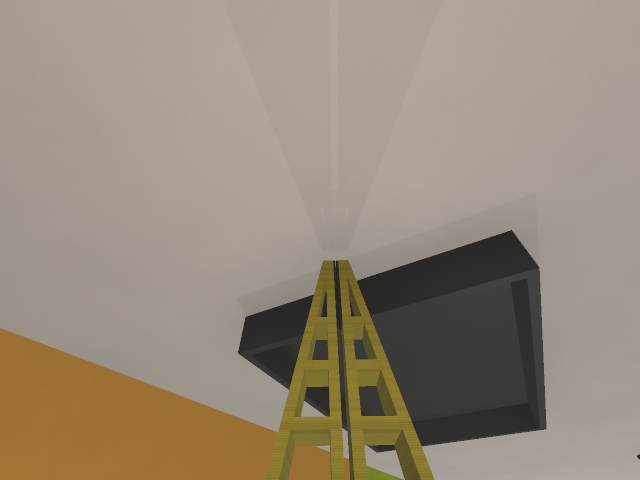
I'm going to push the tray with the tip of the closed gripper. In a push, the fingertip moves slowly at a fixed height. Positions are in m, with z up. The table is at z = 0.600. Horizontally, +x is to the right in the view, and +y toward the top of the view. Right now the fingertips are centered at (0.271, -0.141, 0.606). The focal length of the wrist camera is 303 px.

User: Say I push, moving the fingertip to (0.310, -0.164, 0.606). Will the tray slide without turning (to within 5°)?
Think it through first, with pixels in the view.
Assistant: The push goes from (335, 265) to (419, 301).
In the view, it goes mostly right.
The center of mass is at (417, 374).
The push's line passes above the center of mass.
Pushing right, above the center of mass, turns it clockwise.
Answer: No.

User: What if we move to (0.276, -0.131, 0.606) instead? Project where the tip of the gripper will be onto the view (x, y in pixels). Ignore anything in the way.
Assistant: (351, 247)
